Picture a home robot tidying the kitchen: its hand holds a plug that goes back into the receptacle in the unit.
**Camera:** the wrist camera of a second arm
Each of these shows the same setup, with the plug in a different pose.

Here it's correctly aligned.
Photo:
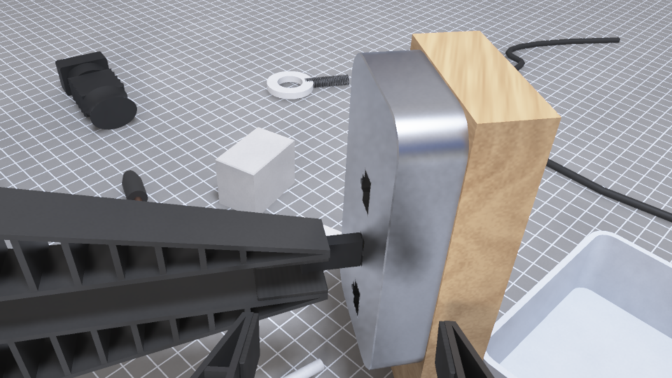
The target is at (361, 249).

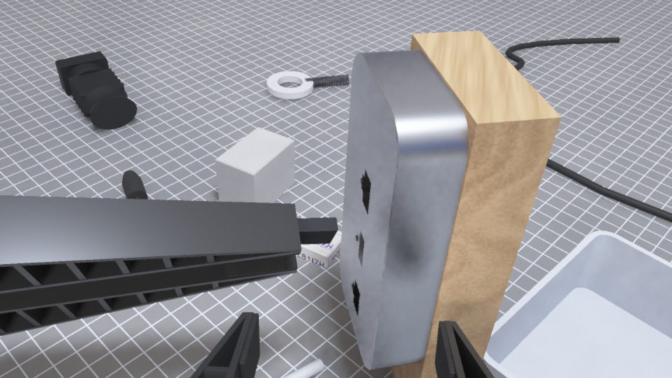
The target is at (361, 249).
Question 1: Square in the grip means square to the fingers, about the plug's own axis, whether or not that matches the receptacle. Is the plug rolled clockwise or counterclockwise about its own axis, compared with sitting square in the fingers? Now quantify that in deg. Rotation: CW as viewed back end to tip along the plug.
0 degrees
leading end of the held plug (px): (333, 230)

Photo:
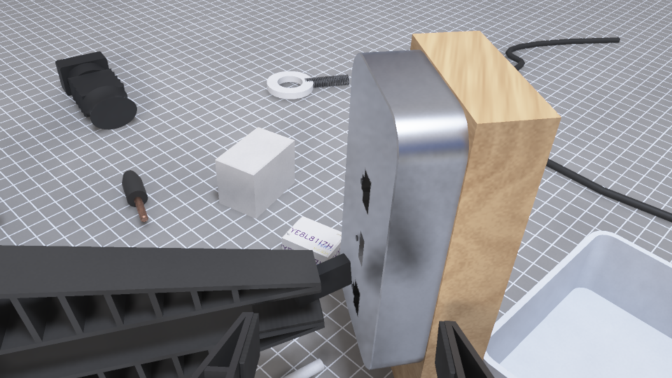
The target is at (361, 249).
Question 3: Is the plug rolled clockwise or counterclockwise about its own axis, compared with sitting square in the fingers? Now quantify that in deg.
0 degrees
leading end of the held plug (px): (348, 268)

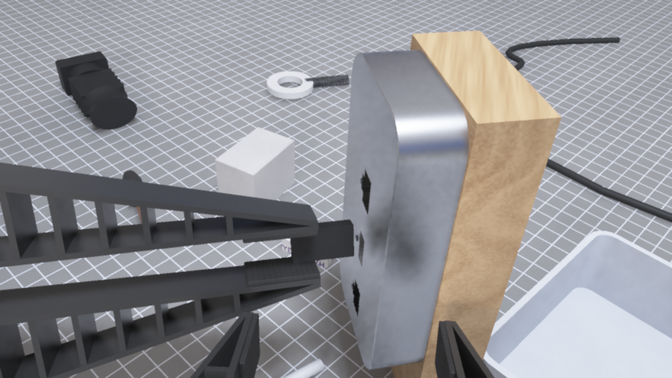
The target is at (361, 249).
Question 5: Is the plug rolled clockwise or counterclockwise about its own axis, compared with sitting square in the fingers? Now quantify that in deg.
0 degrees
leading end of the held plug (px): (352, 237)
